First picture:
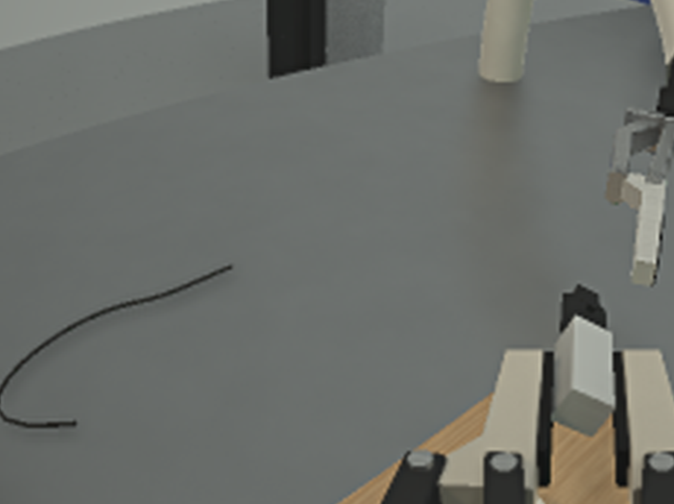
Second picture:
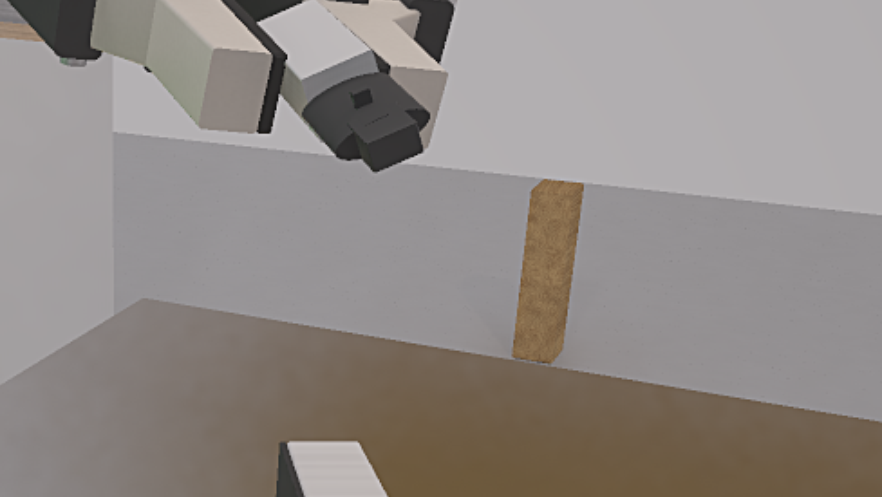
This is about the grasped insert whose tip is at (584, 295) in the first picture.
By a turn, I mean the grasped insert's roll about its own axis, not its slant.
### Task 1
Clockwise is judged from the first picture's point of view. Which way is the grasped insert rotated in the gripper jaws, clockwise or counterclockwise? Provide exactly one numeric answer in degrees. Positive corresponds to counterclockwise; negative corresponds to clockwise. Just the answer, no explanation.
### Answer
-30.0
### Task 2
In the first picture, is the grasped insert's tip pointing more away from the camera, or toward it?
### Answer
Away
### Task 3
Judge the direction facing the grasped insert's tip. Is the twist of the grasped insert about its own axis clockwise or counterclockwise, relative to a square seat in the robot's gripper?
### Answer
Counterclockwise
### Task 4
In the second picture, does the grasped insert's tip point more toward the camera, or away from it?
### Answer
Toward
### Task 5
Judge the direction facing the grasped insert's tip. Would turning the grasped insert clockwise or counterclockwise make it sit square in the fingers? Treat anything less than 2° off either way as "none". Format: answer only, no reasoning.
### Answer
Clockwise
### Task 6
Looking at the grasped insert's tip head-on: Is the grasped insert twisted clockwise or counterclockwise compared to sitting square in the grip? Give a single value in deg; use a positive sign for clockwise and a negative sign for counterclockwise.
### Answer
-30.0
